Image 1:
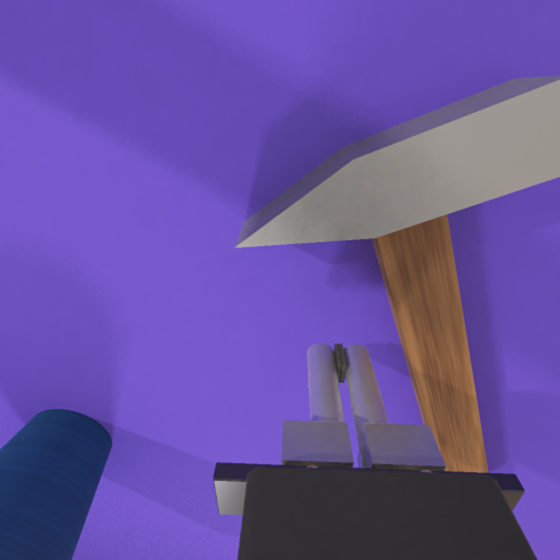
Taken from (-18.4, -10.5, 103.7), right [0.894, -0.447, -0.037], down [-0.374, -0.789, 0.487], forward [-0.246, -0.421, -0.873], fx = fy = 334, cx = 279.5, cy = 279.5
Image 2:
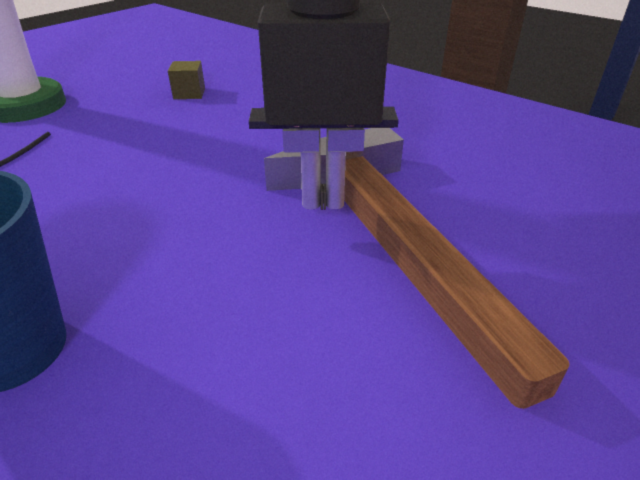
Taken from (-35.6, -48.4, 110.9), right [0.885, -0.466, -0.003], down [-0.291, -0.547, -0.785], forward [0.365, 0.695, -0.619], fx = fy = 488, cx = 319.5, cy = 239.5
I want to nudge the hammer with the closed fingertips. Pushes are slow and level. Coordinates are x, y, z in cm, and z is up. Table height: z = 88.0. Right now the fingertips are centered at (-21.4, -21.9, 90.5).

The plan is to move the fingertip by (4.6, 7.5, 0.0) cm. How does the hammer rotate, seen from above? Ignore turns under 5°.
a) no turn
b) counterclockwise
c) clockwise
c

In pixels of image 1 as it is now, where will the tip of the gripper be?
(377, 175)

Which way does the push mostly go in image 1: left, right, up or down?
up

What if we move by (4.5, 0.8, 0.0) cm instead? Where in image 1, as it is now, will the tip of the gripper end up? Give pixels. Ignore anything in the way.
(421, 309)
